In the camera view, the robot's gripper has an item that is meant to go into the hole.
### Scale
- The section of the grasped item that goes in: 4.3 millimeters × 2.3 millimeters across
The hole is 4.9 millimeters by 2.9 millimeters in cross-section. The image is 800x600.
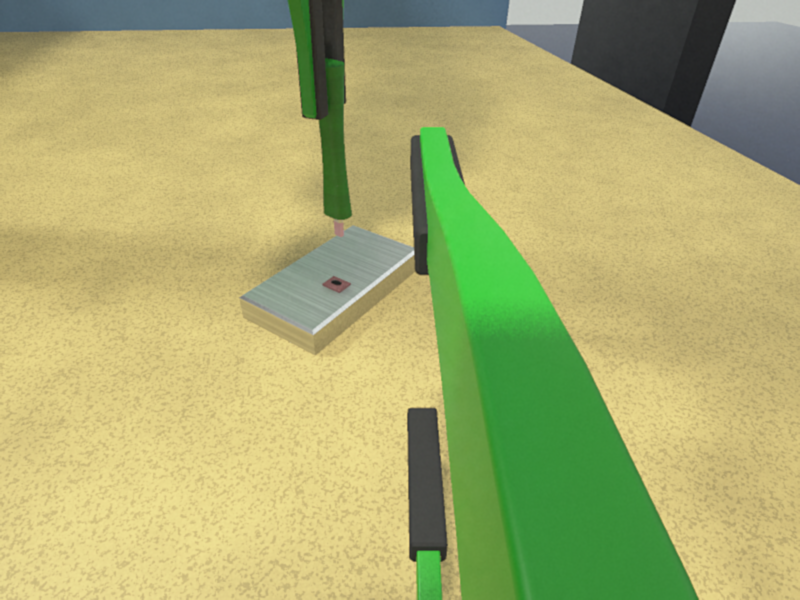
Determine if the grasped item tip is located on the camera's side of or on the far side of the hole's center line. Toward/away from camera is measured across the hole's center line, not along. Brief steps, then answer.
Bottom at (339, 234), hole at (336, 282)
Gap along the axis ≈ 22.0 mm
Pushed straight in, it lands at (341, 279)
Its miss has a component of 2.8 px away from the camera
Scale that way ≈ 1.33 px/mm
Offset = 2.8 / 1.33 = 2.1 mm
Answer: Far side

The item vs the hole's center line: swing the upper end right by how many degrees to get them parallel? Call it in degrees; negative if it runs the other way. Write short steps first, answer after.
Bottom at (339, 234)
50 mm back along its center line: (330, 109)
If it were straight, that would be at (331, 108)
The difference has a component of 1.8 px left
At about 2.93 px/mm, that's 1.8 / 2.93 = 0.6 mm
Its upper end leans asin(0.6 / 50) = 1° that way, so its bottom points right
Answer: 1

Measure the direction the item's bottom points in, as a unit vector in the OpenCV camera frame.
[-0.01, 0.78, 0.63]

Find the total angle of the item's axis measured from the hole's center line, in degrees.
2°
